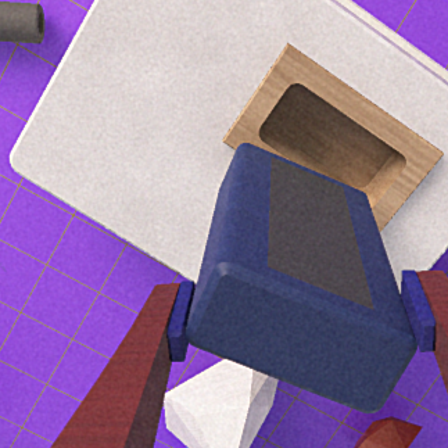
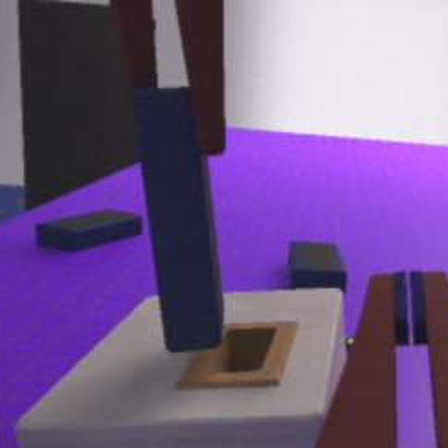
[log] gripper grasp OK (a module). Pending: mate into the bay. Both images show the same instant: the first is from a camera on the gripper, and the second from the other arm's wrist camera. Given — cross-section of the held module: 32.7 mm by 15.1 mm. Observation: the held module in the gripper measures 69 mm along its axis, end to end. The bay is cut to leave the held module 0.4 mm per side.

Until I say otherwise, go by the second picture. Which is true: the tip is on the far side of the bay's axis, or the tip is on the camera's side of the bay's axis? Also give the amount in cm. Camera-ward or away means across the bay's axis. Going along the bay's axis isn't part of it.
Far side, 0.54 cm

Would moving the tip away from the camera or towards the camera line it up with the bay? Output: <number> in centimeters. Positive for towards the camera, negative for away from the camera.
0.54

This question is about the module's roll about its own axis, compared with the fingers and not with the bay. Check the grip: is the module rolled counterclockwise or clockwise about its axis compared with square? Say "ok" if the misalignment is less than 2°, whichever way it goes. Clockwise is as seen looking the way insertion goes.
Clockwise

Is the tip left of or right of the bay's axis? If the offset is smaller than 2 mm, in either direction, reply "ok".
Left

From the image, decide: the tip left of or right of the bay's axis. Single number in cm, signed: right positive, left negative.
-1.23

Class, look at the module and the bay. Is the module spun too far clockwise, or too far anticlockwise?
anticlockwise

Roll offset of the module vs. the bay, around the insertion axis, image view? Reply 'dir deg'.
ccw 11

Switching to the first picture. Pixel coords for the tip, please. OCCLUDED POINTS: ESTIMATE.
(292, 194)

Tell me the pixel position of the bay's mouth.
(332, 148)

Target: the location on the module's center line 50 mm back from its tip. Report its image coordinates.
(297, 288)

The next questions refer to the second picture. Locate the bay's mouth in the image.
(242, 348)

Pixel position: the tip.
(197, 331)

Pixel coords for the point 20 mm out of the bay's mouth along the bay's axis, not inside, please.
(236, 282)

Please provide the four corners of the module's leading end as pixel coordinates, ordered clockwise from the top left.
(180, 316), (220, 312), (217, 348), (170, 353)

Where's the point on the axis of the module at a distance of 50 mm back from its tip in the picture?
(176, 160)

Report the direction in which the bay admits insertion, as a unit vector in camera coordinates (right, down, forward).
[0.06, 0.97, 0.25]

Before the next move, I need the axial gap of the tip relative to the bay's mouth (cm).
0.51 cm

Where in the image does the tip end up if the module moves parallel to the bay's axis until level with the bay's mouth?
(199, 347)

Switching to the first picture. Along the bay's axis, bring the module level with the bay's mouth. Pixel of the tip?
(292, 187)

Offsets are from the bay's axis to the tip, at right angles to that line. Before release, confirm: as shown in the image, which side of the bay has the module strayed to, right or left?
Left
